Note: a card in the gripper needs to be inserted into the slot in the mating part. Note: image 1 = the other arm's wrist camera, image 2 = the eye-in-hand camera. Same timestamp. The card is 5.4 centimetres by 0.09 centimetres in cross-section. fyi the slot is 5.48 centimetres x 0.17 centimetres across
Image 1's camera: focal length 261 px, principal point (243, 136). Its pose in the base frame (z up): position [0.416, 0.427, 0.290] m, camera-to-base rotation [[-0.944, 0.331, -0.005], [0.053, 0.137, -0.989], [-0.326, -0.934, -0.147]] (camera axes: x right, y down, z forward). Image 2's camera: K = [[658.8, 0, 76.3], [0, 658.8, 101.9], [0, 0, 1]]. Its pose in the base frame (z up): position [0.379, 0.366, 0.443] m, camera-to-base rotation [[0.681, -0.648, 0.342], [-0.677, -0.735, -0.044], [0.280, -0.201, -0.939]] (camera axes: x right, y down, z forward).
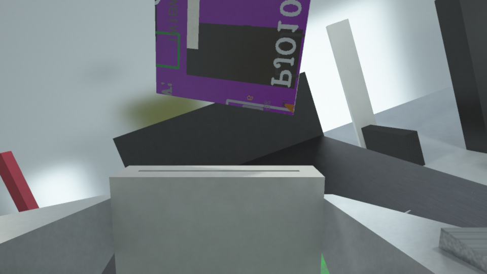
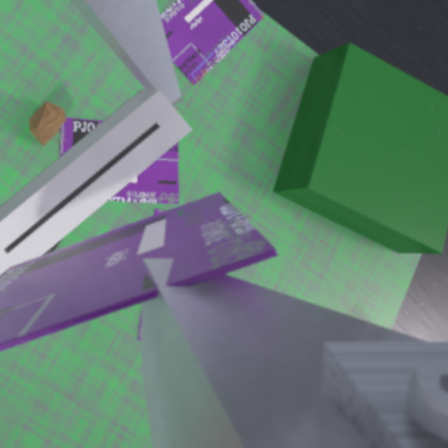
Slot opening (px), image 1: (219, 170)
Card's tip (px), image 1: (219, 103)
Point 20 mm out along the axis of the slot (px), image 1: (218, 111)
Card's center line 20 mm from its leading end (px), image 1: (222, 45)
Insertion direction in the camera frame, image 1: [0.00, 0.99, 0.14]
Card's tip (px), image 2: (113, 231)
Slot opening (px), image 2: (82, 188)
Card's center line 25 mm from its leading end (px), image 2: (102, 247)
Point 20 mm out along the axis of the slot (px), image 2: (86, 200)
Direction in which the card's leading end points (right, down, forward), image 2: [0.14, 0.06, 0.99]
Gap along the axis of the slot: 22.7 mm
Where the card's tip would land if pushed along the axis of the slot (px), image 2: (105, 213)
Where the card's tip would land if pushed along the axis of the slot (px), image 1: (220, 164)
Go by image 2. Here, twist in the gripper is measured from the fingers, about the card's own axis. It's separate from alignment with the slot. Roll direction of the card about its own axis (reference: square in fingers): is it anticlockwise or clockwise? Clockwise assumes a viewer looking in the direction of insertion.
Anticlockwise
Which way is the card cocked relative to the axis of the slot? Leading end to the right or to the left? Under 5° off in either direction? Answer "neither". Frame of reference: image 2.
Right
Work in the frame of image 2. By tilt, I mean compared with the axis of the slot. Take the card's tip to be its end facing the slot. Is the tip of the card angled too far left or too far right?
Too far right
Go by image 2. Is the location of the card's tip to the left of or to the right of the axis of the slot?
Right
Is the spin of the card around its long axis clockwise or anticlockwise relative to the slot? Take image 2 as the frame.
Clockwise
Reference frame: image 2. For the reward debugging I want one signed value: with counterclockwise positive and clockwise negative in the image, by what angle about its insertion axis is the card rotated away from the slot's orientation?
-19°
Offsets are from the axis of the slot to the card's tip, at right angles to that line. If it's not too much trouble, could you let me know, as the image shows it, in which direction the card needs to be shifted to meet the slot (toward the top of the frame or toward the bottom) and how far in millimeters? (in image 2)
Toward the top of the frame, 7.1 mm
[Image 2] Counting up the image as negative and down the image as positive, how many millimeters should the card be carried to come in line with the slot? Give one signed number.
-7.1 mm
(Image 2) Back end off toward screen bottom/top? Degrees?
Toward screen top, 5°
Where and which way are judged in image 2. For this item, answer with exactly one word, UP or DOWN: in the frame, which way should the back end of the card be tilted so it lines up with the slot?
DOWN
